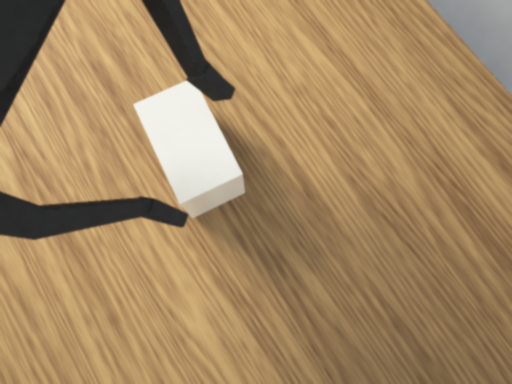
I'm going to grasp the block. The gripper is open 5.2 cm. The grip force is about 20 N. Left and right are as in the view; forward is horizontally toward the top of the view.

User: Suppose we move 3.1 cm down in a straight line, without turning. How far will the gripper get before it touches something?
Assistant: About 1.3 cm
